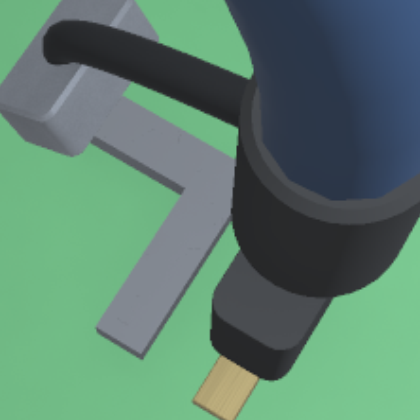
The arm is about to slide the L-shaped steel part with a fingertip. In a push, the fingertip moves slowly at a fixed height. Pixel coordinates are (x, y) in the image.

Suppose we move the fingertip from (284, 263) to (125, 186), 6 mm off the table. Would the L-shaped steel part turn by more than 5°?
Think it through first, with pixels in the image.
In the image, it goes mostly left.
The center of mass is at (159, 203).
The push's line passes through the center of mass.
Pushing left, through the center of mass, slides it with almost no turn.
Answer: No.
